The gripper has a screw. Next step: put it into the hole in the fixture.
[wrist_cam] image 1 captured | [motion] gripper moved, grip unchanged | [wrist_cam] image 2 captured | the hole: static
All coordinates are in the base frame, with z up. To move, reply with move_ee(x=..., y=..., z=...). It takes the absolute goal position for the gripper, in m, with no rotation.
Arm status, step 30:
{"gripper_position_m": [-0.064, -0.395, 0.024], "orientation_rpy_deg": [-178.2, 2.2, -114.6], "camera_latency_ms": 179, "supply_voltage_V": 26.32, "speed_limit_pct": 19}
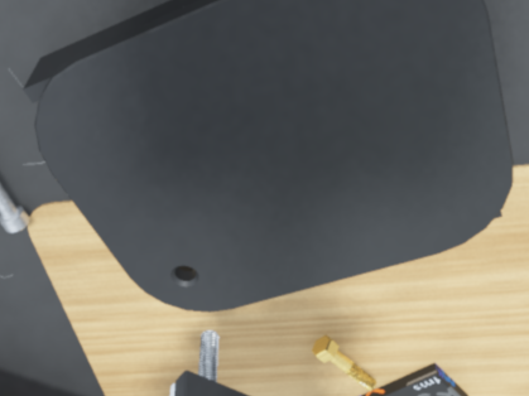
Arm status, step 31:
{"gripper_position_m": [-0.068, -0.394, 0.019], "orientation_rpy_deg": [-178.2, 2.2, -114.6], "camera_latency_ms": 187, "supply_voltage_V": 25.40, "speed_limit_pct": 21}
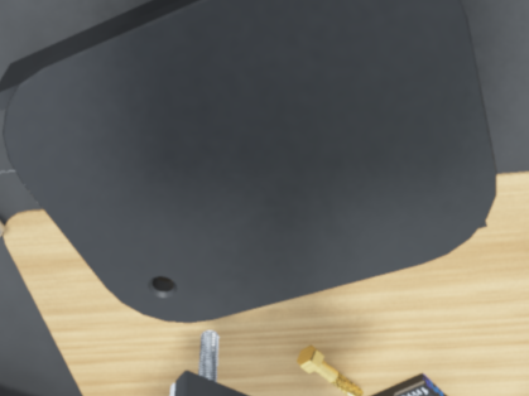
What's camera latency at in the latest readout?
187 ms

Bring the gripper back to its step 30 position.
move_ee(x=-0.064, y=-0.395, z=0.024)
